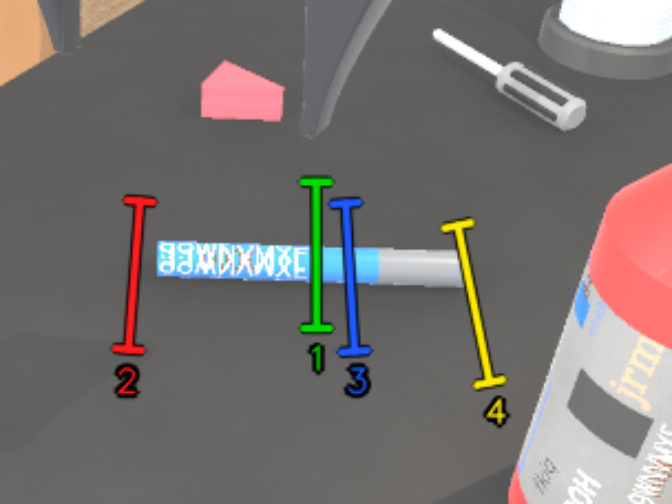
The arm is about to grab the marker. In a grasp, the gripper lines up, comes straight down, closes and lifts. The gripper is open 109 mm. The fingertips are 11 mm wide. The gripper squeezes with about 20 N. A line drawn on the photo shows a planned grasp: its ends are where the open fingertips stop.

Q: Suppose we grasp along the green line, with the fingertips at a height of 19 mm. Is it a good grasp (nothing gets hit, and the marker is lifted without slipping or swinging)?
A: No
